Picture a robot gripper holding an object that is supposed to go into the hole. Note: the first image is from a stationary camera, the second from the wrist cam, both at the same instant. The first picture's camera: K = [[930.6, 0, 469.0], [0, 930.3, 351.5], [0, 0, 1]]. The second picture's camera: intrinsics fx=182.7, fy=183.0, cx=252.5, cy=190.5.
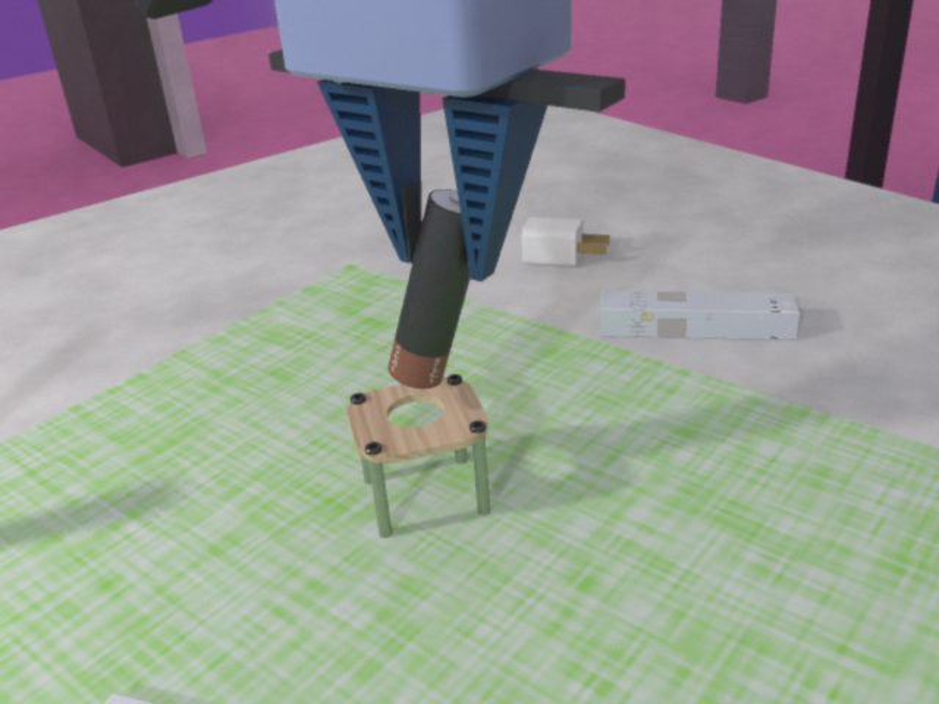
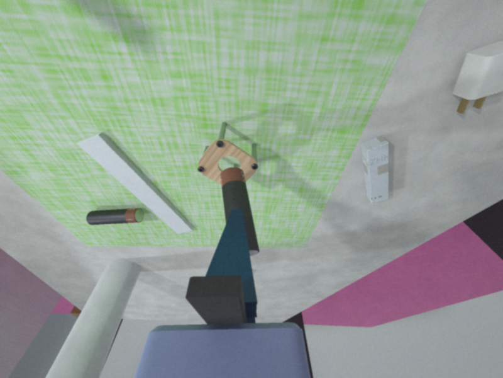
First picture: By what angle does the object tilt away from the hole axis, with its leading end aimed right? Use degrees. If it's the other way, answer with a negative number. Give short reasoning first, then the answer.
Leading end at [415, 373]
50 mm back along its center line: [445, 254]
If it were straight, that would be at [401, 250]
The difference has a component of 43.3 px right
At about 2.9 px/mm, that's 43.3 / 2.9 = 14.9 mm
Its tail end leans asin(14.9 / 50) = 17° that way, so its leading end points left
Final answer: -17

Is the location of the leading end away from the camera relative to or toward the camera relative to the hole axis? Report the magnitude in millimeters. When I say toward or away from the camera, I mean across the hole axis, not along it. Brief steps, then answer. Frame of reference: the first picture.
The first picture: leading end at [415, 373], hole at [415, 410]
The second picture: leading end at [232, 174], hole at [229, 166]
Let g be the gap along the axis, d the offset away from the first picture's camera, and s the offset to the right in the first picture
s ≈ 1.4 mm
In the first picture it looks 13.7 mm out along the axis: 0.83 g + 0.55 d = 13.7
In the second picture it looks 7.0 mm out along the axis: 0.6 g - 0.64 d + 0.48 s = 7.0
Solving: g = 14.2 mm, d = 3.4 mm
Final answer: away, 3.4 mm

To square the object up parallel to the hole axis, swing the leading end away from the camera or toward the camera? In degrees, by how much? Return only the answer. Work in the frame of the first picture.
toward, 3 degrees
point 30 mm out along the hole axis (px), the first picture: [407, 341]
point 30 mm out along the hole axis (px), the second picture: [226, 187]
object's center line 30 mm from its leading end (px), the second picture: [236, 204]
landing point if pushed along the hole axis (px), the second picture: [233, 164]
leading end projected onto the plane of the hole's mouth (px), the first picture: [418, 405]

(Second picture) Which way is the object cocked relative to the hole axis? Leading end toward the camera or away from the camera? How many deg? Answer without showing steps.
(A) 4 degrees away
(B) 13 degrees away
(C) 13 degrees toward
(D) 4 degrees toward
C

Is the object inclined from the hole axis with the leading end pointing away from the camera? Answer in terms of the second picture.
no

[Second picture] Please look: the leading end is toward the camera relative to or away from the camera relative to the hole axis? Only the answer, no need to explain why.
toward
